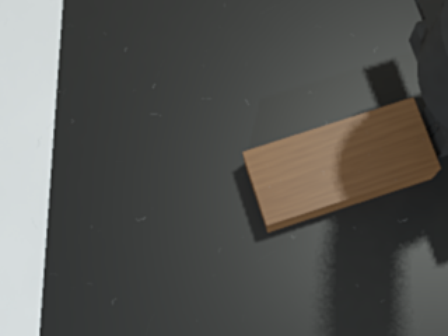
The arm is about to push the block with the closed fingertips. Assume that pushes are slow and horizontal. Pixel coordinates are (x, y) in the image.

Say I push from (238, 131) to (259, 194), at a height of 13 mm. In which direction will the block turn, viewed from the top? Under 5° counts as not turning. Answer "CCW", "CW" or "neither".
CCW

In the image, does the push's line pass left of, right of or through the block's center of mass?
Left of it

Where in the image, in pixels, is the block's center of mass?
(339, 165)
